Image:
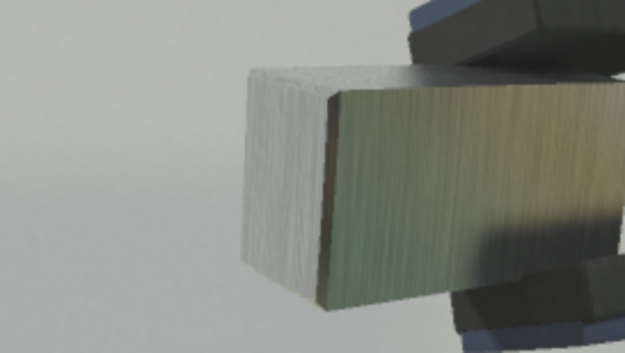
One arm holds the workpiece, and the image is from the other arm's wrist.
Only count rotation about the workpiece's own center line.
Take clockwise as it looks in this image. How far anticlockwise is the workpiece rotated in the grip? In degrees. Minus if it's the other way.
-22

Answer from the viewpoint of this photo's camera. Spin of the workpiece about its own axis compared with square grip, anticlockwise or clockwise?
clockwise

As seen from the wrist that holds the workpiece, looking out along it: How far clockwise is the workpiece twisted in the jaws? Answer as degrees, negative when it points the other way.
-22

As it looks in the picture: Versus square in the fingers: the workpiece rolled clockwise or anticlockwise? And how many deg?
22 degrees clockwise
